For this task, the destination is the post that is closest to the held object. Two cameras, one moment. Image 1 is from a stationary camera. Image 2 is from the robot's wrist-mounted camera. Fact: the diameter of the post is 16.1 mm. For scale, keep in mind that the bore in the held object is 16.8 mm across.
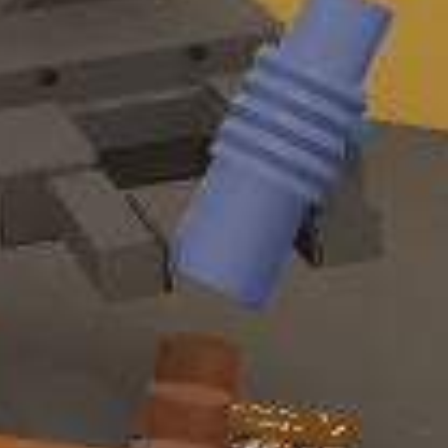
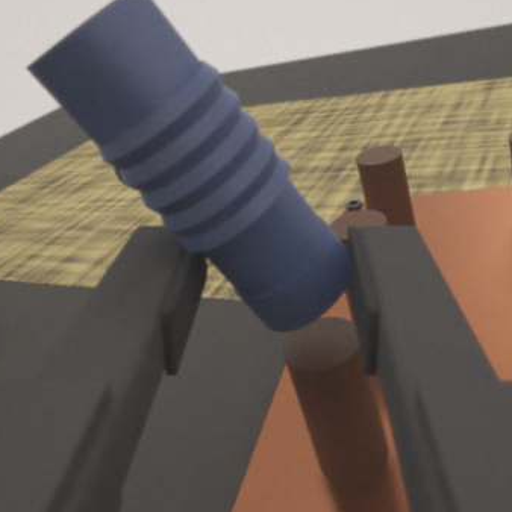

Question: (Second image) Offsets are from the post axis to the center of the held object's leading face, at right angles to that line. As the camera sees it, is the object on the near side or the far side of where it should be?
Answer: the far side
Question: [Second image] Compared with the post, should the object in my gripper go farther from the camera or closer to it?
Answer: It should go closer to the camera.
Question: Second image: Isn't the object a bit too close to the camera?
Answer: No
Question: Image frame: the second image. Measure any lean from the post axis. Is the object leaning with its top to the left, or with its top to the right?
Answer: Top to the left
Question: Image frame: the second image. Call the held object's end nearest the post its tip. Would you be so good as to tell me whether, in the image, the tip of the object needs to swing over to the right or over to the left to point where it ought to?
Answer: It needs to swing 20.6° over to the left.
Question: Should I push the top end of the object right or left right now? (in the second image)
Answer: Right
